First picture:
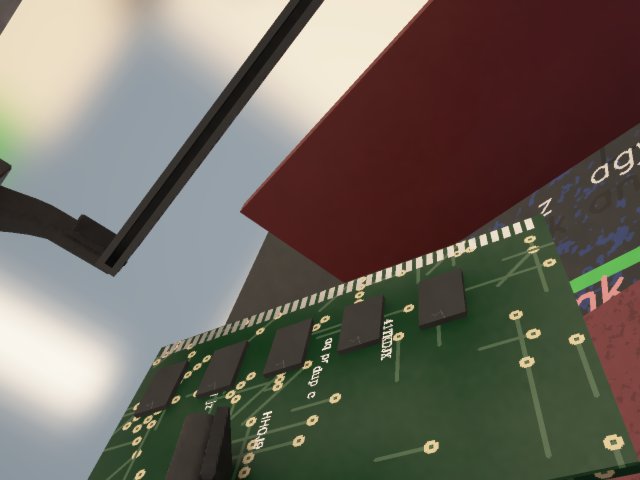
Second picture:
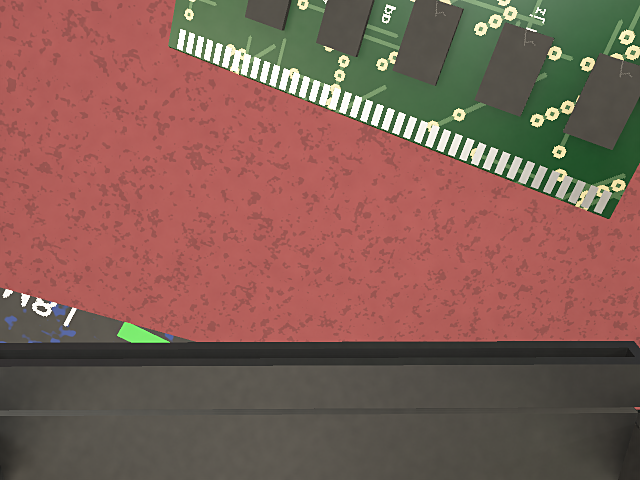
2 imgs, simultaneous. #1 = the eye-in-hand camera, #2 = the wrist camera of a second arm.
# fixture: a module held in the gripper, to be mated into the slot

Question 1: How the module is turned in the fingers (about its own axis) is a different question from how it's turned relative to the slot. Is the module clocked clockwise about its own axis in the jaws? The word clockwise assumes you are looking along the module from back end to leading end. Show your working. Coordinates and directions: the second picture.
Across its leading end, its midline runs from (178, 50) to (596, 213)
Square in the fingers, that would run from (249, 55) to (562, 237)
So it's rolled about 29° counterclockwise
=> no

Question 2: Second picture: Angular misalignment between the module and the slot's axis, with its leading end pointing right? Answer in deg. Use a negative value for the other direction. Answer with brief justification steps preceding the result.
Leading end at (367, 124)
10 mm back along its center line: (386, 66)
If it were straight, that would be at (370, 64)
The difference has a component of 16.4 px right
At about 6.1 px/mm, that's 16.4 / 6.1 = 2.7 mm
Its back end leans asin(2.7 / 10) = 16° that way, so its leading end points left
=> -16

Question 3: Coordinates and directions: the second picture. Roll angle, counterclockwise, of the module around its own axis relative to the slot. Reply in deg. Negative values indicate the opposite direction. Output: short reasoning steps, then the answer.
Across its leading end, its midline runs from (178, 50) to (596, 213)
Matched to the slot, that would run from (137, 59) to (575, 182)
So it's rolled about 24° clockwise
=> -24

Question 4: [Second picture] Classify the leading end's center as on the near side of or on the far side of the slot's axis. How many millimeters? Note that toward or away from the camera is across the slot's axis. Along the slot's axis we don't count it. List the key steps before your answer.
Leading end at (367, 124), slot at (314, 353)
Gap along the axis ≈ 20.3 mm
Pushed straight in, it lands at (363, 231)
Its miss has a component of 119.5 px to the far side
Scale that way ≈ 3.16 px/mm
Offset = 119.5 / 3.16 = 37.8 mm
=> far side, 37.8 mm

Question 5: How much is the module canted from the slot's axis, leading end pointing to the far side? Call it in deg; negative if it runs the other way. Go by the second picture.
-1
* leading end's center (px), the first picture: (331, 291)
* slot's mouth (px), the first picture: (216, 120)
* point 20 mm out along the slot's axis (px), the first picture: (201, 133)
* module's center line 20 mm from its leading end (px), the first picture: (316, 359)
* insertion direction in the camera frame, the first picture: [-0.04, -0.30, 0.95]
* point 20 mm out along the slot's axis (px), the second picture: (314, 211)
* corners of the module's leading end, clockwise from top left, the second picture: (176, 50), (181, 50), (596, 212), (596, 214)
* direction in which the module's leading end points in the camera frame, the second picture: [-0.28, 0.87, 0.41]
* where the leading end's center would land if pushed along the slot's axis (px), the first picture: (326, 256)

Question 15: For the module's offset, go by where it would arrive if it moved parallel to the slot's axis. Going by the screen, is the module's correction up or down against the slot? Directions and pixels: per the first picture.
The correction is up on the screen.

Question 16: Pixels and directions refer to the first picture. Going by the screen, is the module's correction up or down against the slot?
The correction is up on the screen.
